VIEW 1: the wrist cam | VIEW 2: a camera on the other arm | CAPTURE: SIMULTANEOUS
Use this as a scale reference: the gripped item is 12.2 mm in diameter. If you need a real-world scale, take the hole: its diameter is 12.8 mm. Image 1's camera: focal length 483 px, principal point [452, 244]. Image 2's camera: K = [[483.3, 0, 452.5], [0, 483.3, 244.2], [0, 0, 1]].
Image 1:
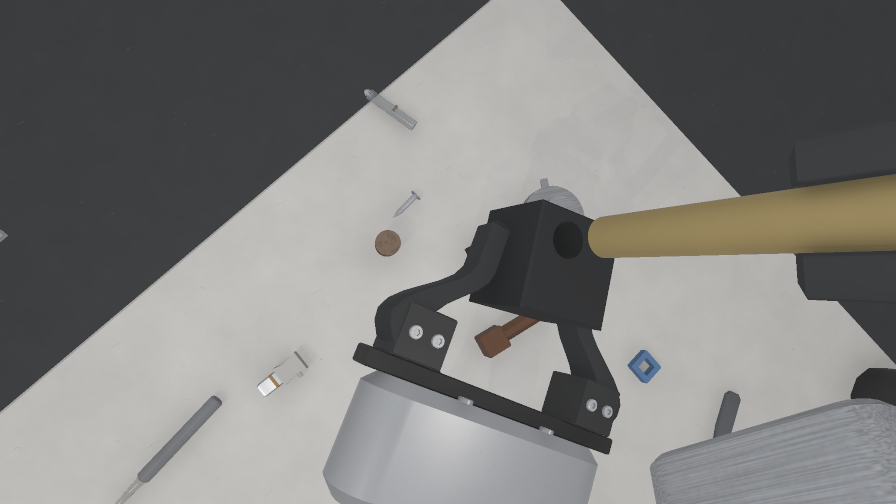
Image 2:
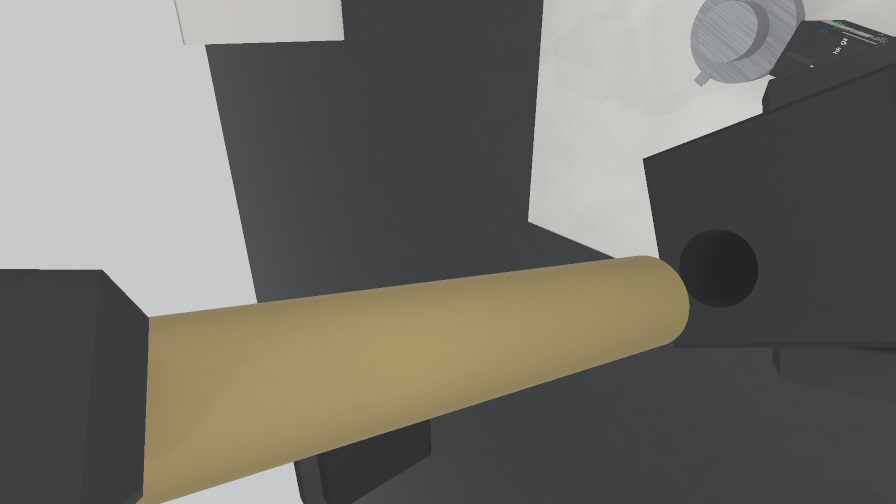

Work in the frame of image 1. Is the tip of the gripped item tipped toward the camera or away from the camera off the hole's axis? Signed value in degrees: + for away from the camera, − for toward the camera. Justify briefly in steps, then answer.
Tip at [603, 237]
50 mm back along its center line: [772, 223]
If it were straight, that would be at [782, 222]
The difference has a component of 9.9 px toward the camera
At about 3.02 px/mm, that's 9.9 / 3.02 = 3.3 mm
Its back end leans asin(3.3 / 50) = 4° that way, so its tip points away from the camera
Answer: 4

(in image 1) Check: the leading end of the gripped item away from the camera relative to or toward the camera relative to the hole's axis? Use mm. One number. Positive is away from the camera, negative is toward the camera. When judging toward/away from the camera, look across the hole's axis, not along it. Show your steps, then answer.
Image 1: tip at [603, 237], hole at [568, 240]
Image 2: tip at [647, 300], hole at [716, 268]
Let g be the gap along the axis, d the offset away from image 1's camera, and s the offset downward in image 1
s ≈ 0.1 mm
In image 1 it looks 10.1 mm out along the axis: 0.64 g + 0.77 d = 10.1
In image 2 it looks 3.7 mm across the axis (down is positive): -0.9 d - 0.43 s = 3.7
Solving: g = 20.8 mm, d = -4.2 mm
Answer: -4.2
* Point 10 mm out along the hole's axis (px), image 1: [588, 238]
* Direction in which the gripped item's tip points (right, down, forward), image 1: [-0.38, 0.04, 0.92]
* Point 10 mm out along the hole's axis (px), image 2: [679, 270]
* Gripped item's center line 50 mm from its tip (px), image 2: [259, 384]
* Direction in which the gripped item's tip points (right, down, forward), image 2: [0.82, -0.06, 0.57]
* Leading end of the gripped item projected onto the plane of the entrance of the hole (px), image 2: [729, 291]
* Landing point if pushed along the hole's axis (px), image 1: [558, 241]

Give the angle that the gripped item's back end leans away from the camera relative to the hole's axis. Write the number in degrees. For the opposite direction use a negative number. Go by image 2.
-1

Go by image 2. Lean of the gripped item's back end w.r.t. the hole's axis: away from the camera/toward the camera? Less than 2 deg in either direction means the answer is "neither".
neither

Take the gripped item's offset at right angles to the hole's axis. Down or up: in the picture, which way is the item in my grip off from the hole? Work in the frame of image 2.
down

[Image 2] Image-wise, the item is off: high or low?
Low
